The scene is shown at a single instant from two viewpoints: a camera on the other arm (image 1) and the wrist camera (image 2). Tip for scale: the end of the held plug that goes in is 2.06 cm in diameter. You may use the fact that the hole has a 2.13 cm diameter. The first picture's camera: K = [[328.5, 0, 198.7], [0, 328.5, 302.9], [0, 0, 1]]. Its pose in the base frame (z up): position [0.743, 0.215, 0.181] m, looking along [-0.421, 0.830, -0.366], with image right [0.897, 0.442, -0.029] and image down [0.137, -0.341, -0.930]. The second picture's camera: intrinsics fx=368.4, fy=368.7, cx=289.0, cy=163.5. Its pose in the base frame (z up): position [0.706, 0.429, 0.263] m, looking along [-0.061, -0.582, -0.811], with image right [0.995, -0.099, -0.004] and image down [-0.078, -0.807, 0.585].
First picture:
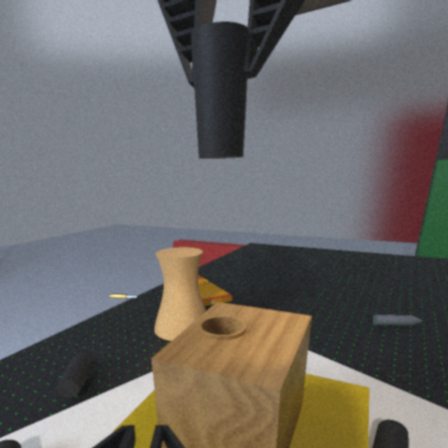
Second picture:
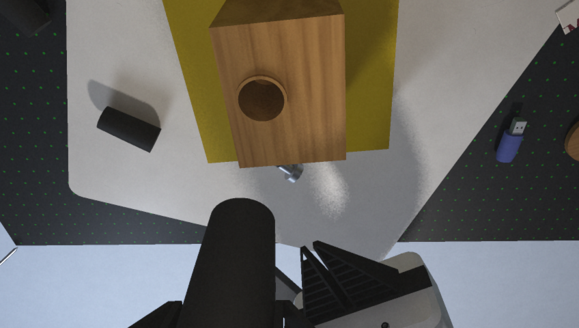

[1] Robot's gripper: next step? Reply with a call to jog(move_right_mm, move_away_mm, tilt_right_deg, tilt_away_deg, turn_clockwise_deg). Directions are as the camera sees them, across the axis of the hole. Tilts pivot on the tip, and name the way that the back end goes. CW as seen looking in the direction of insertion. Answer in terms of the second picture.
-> jog(0.2, 0.0, 0, 0, 0)
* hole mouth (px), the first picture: (222, 325)
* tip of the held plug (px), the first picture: (220, 157)
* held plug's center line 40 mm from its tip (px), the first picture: (220, 42)
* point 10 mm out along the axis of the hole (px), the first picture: (222, 307)
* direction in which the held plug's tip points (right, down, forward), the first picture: [0.03, 0.93, 0.37]
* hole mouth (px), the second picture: (261, 101)
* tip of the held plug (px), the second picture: (242, 222)
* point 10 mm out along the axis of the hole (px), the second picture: (259, 111)
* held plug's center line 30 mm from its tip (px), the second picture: (228, 318)
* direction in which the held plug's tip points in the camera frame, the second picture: [0.00, -0.59, 0.81]
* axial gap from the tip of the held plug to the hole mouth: 78 mm
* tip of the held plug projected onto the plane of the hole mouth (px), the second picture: (260, 101)
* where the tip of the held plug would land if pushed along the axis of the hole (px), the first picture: (221, 325)
